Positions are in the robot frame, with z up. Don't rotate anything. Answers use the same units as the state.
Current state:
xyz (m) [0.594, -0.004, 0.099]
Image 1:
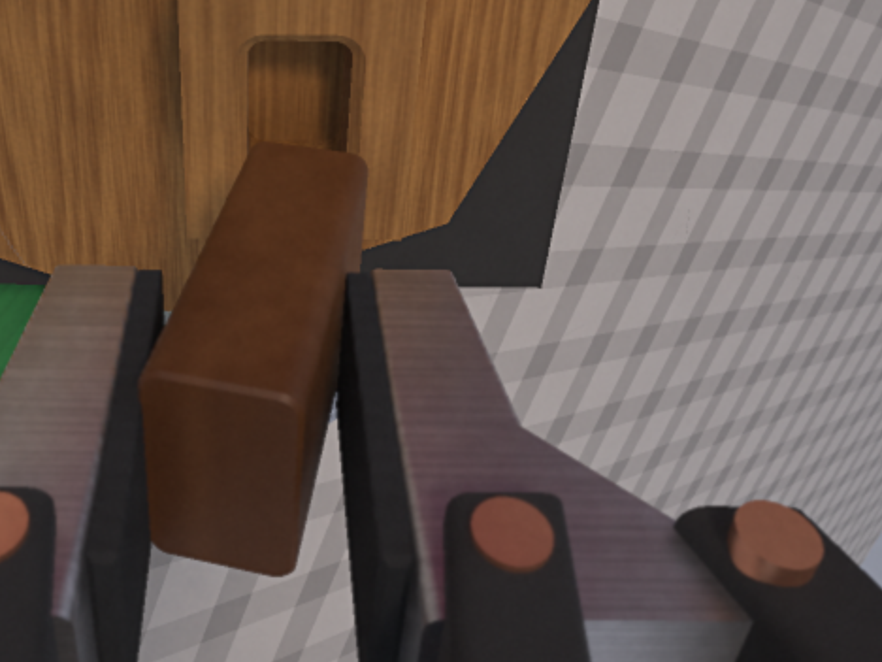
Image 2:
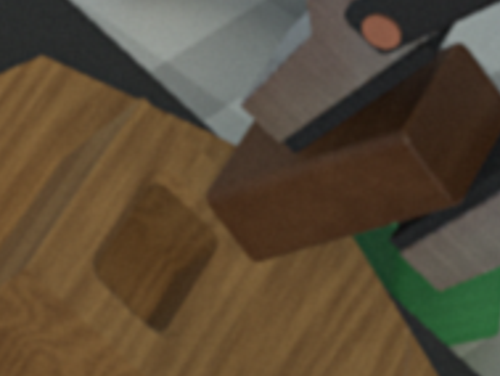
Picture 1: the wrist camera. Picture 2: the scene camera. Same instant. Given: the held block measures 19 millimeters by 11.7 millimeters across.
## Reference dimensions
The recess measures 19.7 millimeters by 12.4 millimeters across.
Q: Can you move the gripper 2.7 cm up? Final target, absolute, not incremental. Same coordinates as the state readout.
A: [0.594, -0.004, 0.126]
